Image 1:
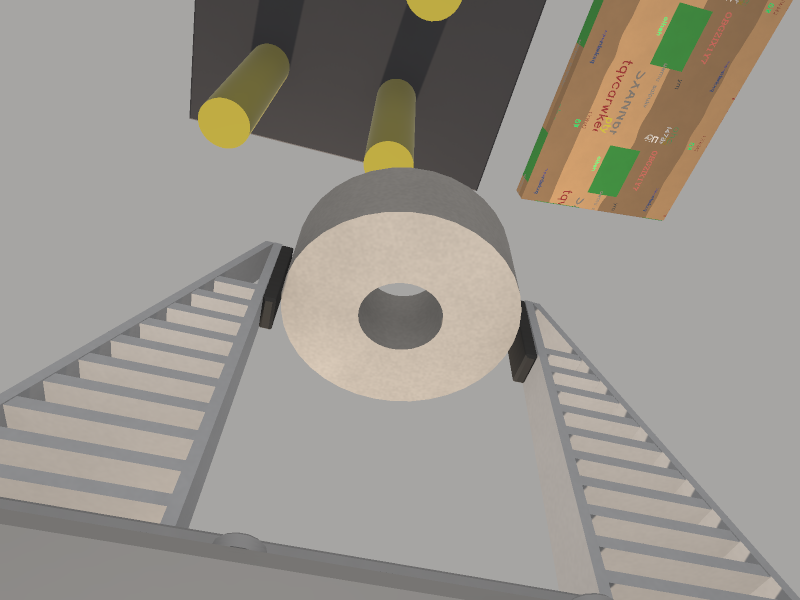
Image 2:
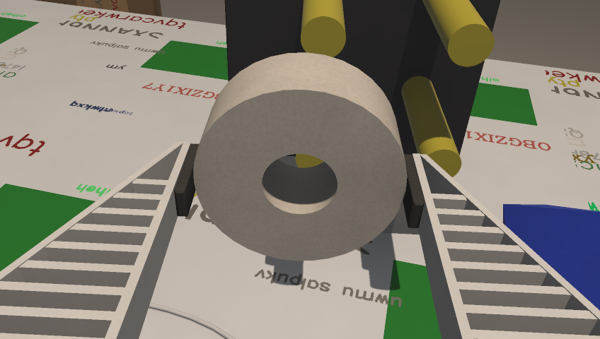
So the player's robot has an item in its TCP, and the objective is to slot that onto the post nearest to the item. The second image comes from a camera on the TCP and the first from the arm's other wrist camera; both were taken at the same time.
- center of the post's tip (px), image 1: (388, 165)
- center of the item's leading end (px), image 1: (402, 265)
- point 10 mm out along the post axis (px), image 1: (386, 180)
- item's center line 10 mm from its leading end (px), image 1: (401, 293)
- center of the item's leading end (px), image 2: (302, 140)
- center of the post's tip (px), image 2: (323, 38)
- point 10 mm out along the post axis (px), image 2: (323, 50)
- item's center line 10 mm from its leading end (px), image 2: (300, 164)
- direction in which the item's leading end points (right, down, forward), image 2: [0.04, -0.58, 0.81]
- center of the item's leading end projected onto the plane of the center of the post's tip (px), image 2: (306, 47)
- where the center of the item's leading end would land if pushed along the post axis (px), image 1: (408, 159)
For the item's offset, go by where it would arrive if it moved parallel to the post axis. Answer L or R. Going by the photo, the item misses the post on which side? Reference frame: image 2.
L
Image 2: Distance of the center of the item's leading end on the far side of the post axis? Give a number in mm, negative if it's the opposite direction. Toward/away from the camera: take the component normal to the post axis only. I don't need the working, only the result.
3
